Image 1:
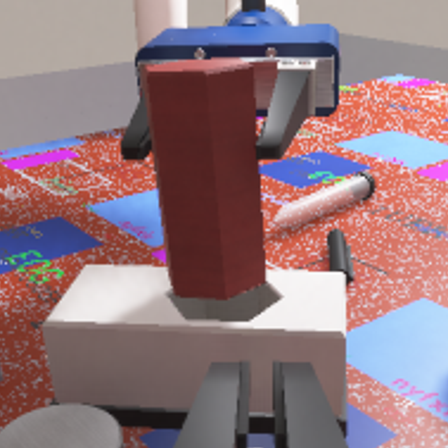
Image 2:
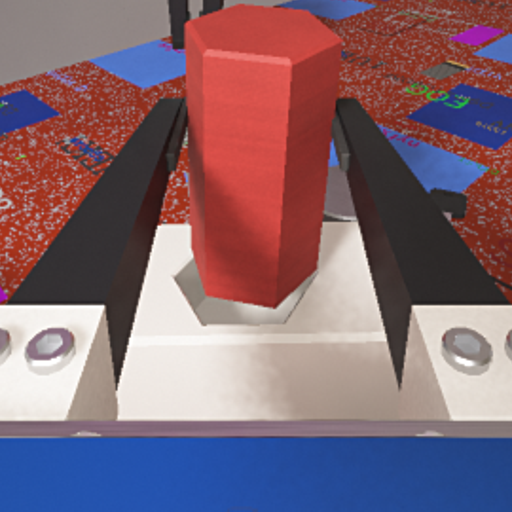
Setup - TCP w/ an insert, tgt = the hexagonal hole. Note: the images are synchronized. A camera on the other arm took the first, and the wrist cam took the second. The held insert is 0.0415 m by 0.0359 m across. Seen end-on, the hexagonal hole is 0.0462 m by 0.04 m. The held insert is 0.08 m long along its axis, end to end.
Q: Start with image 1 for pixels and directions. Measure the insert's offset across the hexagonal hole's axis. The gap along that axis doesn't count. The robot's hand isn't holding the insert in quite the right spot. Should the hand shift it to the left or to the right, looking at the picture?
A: It should shift it to the right.

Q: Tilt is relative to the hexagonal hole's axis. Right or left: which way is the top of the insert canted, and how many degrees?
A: Left, 3 degrees

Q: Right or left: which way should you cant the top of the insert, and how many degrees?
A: Right, 3 degrees

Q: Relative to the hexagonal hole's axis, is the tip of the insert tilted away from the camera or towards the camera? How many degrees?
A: towards, 4 deg

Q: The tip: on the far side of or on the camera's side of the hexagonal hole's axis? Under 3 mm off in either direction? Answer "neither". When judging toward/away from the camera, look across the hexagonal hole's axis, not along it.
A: neither

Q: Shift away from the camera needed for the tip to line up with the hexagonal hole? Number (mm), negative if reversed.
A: -1

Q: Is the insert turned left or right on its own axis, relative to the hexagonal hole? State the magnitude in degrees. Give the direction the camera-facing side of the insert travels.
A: left, 11 deg

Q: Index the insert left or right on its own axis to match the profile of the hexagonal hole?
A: right

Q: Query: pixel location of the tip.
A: (216, 281)

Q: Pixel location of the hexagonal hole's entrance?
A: (223, 294)

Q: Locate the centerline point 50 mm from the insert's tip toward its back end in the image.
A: (204, 153)

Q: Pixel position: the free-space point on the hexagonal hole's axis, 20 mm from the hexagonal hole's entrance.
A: (221, 248)

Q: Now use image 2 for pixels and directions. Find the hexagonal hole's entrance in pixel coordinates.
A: (244, 272)

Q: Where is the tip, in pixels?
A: (252, 260)

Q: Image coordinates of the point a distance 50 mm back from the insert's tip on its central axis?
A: (257, 128)

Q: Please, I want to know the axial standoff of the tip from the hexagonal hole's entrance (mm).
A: 6 mm

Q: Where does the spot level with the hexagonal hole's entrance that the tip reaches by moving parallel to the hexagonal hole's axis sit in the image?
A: (253, 274)

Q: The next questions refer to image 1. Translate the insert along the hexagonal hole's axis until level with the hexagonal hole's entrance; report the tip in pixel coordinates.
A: (217, 294)

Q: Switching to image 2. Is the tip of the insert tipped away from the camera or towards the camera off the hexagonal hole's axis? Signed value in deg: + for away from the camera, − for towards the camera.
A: 4

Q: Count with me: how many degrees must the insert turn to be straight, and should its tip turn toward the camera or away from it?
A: 4 degrees, toward the camera.
